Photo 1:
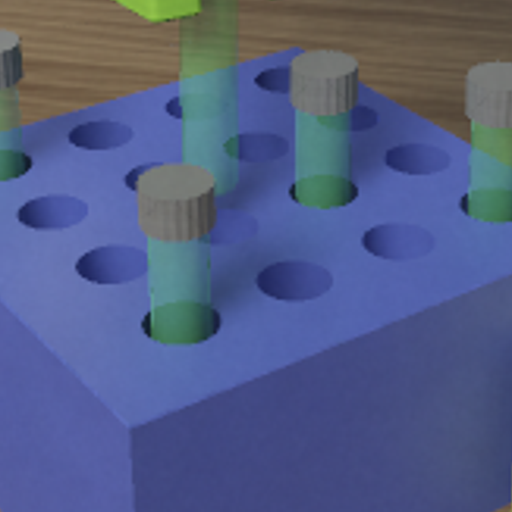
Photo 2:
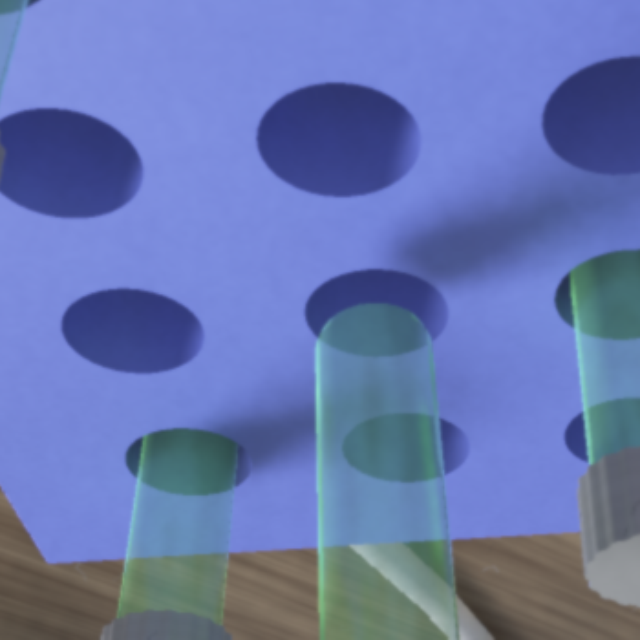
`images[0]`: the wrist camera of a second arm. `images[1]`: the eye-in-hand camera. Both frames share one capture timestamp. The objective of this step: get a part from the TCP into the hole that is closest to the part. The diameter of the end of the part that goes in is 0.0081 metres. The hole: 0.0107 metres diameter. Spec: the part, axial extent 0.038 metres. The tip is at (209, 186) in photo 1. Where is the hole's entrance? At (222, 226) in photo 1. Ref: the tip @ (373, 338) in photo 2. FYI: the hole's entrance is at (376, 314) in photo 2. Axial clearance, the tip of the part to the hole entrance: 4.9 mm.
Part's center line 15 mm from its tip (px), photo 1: (209, 91)
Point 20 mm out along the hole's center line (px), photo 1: (219, 105)
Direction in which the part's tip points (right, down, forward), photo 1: [-0.01, 0.94, 0.35]
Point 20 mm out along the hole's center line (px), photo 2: (372, 564)
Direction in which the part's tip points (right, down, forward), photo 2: [-0.06, -0.67, 0.74]
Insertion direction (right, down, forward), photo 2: [0.00, -0.72, 0.69]
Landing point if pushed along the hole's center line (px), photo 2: (374, 282)
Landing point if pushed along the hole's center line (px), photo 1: (210, 215)

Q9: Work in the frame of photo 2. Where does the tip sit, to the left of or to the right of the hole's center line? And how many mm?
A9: Left, 0.2 mm

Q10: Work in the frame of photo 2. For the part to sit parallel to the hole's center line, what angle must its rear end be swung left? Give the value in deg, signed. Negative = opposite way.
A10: +3

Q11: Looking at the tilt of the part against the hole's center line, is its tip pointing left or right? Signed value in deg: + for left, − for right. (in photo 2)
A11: +3

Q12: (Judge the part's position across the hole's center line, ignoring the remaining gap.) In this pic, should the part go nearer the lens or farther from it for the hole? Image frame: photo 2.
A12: Farther

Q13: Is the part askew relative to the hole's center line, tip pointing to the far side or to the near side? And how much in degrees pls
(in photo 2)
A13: Far side, 4°

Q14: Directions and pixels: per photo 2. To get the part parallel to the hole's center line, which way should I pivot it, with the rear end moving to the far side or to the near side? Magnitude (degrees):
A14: Far side, 4°

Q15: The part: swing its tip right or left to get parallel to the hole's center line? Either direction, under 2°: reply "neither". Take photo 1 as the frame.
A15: neither

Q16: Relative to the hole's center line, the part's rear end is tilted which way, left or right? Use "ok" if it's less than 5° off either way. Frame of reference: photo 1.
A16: ok

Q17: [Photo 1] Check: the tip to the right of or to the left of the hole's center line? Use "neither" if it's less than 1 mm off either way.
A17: Left

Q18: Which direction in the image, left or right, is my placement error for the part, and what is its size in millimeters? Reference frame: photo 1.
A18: Left, 1.7 mm
